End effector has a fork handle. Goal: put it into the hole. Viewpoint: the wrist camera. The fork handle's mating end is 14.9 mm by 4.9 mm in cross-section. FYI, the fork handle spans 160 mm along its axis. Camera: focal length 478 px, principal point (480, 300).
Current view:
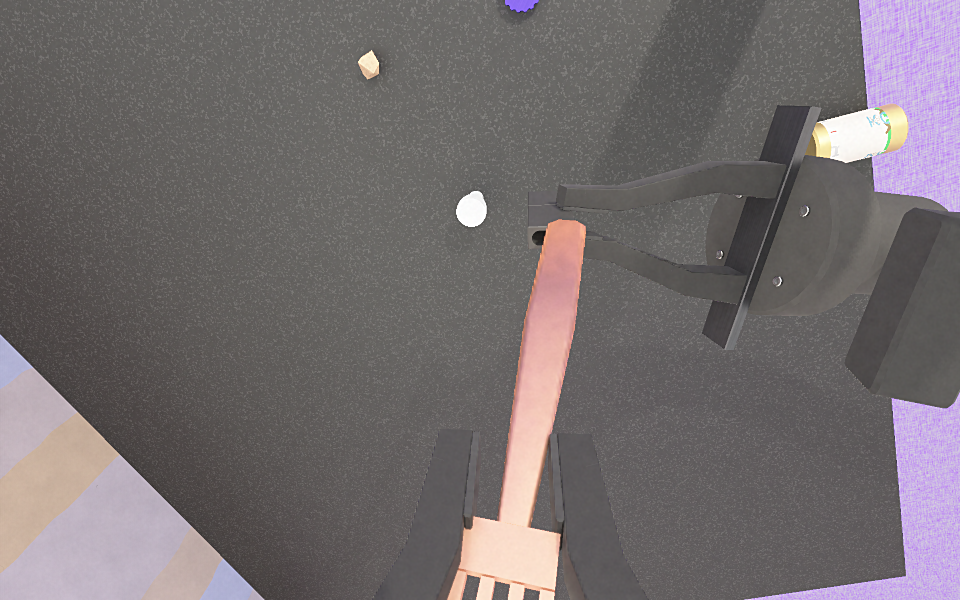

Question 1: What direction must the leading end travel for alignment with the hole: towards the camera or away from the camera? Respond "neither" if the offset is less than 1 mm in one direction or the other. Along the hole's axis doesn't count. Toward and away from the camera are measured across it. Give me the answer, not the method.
away

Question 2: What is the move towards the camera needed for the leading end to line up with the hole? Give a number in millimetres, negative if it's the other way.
-5
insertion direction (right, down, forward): [0.09, -0.41, 0.91]
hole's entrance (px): (552, 237)
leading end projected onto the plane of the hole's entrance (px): (567, 222)

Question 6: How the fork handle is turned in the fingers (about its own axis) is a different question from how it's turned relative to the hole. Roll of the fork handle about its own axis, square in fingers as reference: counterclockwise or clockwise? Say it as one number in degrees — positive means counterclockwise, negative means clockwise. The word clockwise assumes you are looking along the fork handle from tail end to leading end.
1

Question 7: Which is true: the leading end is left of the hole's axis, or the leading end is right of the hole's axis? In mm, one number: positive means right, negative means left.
7

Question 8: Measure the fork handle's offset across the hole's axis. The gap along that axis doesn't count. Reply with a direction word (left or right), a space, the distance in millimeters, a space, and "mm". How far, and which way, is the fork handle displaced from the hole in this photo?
right 7 mm

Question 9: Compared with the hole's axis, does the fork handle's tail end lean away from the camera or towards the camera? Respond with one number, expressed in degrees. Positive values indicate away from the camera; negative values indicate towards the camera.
12
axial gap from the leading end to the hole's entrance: 1 mm
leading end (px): (567, 223)
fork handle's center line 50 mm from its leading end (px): (553, 302)

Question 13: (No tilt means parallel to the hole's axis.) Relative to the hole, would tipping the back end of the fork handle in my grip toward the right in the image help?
Yes
